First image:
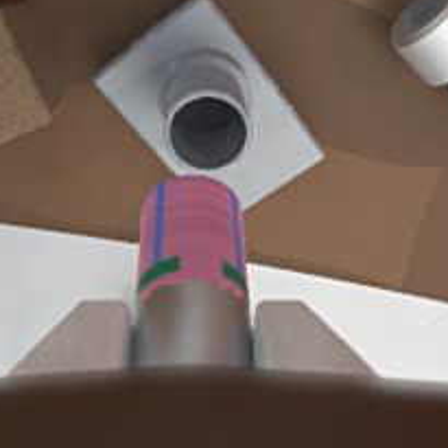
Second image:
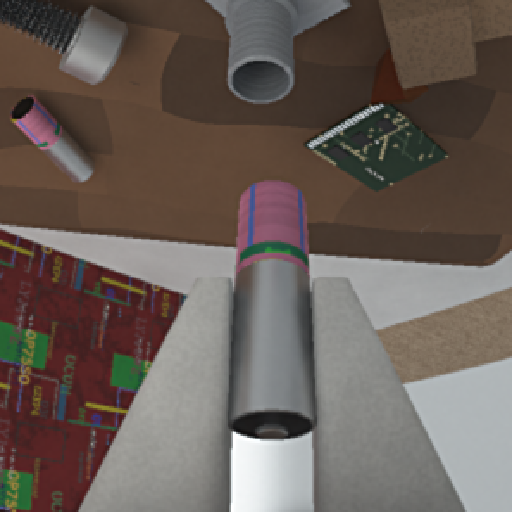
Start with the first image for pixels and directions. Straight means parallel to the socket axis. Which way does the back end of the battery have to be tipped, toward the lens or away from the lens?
Toward the lens

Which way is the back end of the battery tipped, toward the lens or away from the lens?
Away from the lens

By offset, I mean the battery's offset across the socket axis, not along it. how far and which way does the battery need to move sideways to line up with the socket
3.1 mm right

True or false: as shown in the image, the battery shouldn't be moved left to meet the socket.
True

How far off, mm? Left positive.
3.1 mm
